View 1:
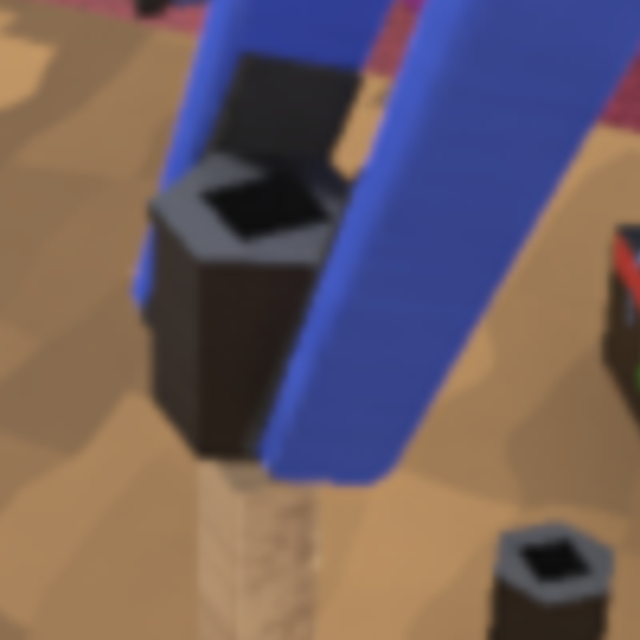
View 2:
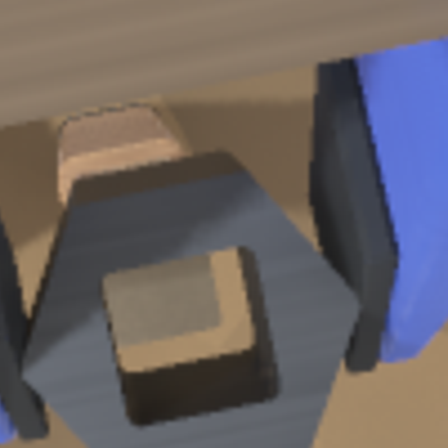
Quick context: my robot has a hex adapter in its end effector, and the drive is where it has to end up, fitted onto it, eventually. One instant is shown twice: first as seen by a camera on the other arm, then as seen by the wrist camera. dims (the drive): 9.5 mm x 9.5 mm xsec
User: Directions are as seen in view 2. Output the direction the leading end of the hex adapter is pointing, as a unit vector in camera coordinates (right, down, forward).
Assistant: [-0.08, -0.18, 0.98]
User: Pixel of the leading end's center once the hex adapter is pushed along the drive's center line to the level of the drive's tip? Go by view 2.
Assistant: [171, 282]
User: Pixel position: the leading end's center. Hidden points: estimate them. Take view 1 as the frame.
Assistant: [261, 407]
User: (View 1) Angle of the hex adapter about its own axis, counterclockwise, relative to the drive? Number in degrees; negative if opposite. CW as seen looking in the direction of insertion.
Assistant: 0
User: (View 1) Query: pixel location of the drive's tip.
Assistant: [259, 456]
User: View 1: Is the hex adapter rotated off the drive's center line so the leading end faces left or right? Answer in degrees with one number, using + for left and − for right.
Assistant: 0
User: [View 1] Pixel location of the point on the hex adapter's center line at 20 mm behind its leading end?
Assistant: [265, 235]
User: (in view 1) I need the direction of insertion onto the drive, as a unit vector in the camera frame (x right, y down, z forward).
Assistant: [0.05, 0.87, 0.50]
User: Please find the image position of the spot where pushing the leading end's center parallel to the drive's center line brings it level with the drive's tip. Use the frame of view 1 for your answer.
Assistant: [260, 467]
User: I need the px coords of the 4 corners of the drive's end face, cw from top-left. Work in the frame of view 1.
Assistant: [196, 442], [280, 419], [324, 472], [237, 495]
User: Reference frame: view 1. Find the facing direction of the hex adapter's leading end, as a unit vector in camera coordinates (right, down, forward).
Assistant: [0.05, 0.87, 0.50]
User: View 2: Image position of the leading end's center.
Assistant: [175, 294]
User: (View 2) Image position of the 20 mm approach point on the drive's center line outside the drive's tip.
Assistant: [158, 310]
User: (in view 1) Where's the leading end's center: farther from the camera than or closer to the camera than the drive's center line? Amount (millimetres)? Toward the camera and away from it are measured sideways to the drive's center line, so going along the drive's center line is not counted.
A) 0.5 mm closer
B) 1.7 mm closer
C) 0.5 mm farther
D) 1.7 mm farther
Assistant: B
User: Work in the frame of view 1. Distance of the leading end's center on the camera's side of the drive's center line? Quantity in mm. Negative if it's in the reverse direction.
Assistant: +1.7
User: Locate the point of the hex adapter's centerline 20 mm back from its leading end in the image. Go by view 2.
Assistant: [188, 330]
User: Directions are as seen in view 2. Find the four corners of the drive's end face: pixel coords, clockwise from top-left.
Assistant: [73, 227], [199, 202], [223, 326], [99, 352]
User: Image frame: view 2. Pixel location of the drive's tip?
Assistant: [149, 277]
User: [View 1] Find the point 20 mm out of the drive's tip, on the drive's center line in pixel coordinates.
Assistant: [263, 290]
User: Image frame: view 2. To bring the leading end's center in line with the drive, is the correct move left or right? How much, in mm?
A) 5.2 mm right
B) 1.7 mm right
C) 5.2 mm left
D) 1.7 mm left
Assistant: D
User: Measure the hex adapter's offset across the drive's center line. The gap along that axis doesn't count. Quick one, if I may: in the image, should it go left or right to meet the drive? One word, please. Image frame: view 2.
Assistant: left
